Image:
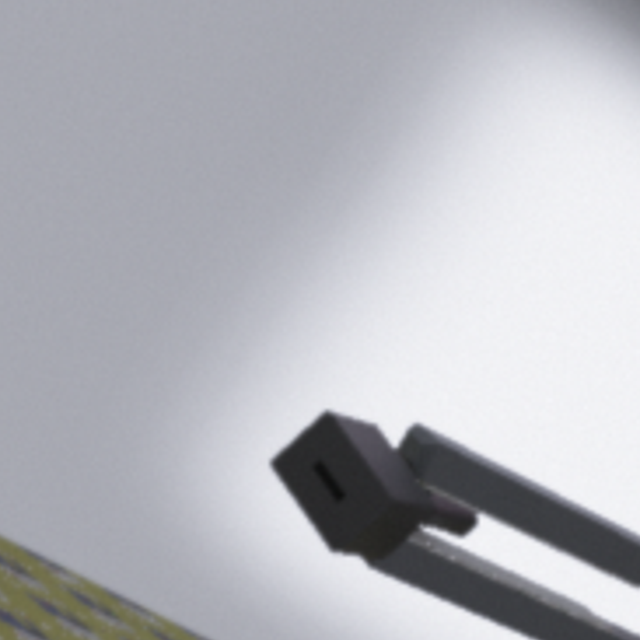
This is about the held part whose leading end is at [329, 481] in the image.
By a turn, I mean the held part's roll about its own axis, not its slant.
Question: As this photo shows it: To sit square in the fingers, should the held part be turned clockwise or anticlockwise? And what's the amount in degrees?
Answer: Anticlockwise, 20 degrees
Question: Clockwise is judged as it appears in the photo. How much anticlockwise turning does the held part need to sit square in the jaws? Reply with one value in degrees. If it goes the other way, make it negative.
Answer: 20
